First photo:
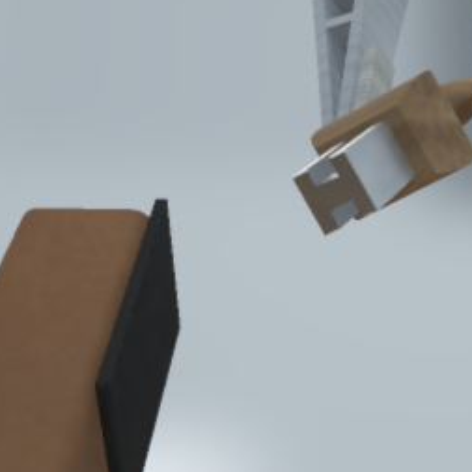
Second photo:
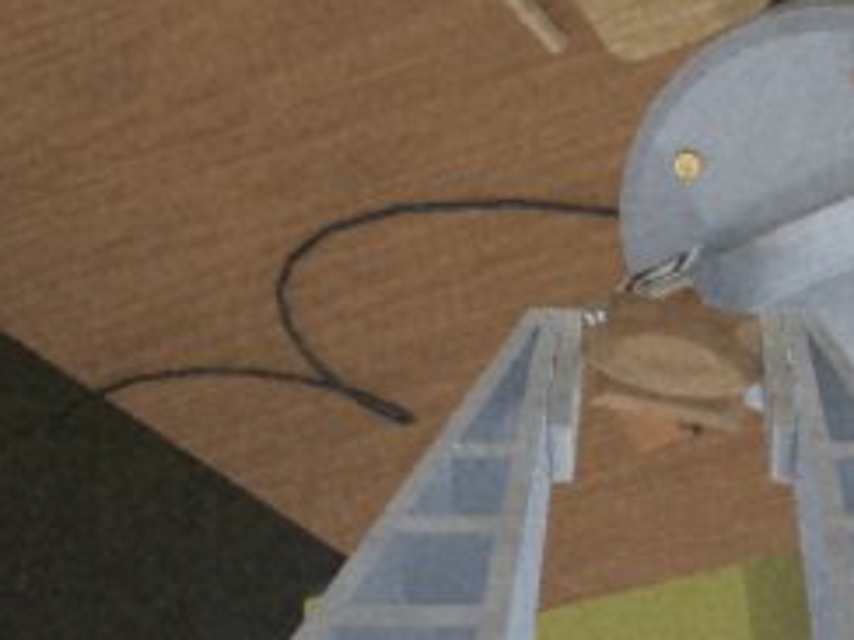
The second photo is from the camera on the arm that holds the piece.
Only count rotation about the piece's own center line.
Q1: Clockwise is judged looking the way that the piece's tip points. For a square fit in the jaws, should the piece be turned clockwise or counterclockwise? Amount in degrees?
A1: 10.6 degrees counterclockwise
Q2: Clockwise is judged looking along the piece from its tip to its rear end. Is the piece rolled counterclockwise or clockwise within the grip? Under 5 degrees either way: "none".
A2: Counterclockwise
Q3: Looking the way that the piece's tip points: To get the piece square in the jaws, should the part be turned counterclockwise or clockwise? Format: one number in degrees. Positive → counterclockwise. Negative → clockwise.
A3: 10.6
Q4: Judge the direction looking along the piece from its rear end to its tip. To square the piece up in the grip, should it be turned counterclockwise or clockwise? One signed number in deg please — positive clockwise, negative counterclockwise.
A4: -10.6
